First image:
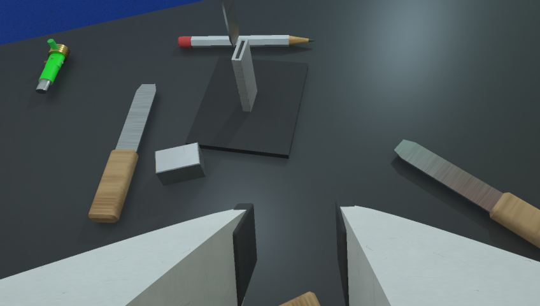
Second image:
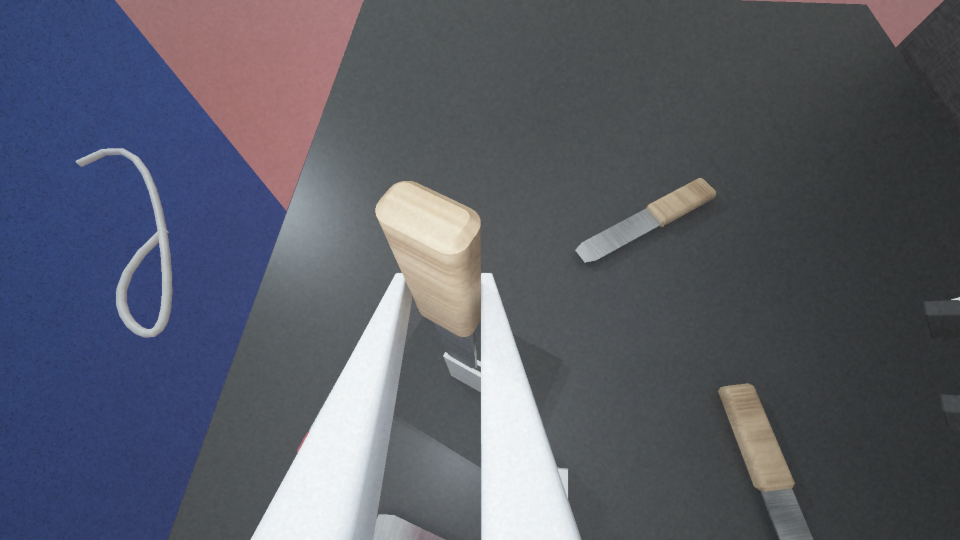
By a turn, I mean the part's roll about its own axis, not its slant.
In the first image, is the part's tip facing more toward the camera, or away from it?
Away

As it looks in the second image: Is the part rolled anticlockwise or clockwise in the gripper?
Clockwise

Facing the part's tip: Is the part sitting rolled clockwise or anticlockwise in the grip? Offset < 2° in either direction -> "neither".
Anticlockwise

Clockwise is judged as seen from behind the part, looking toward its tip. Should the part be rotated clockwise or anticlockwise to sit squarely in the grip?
Anticlockwise
